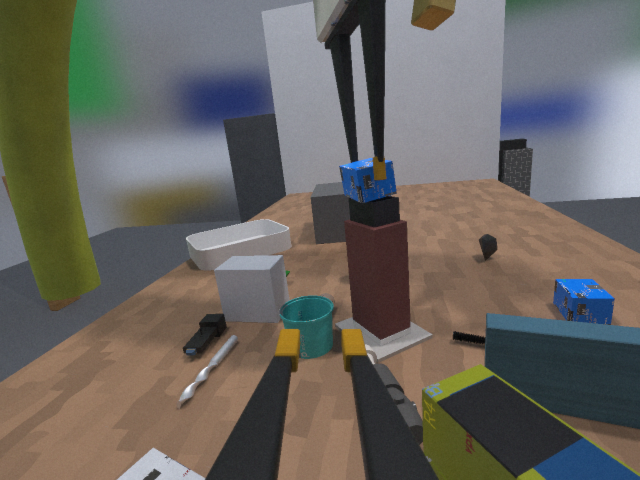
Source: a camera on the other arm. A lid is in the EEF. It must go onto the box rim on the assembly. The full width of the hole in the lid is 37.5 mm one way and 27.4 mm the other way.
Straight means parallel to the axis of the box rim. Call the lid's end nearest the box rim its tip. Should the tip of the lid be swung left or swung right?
It should be swung left.

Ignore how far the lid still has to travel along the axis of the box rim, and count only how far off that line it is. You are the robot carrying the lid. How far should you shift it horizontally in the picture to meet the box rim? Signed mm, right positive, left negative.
+2.8 mm

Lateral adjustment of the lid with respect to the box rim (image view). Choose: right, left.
Right

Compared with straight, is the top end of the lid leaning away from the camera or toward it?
Toward

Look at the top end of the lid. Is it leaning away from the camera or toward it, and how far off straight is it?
Toward the camera, 4 degrees

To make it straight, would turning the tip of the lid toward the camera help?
Yes
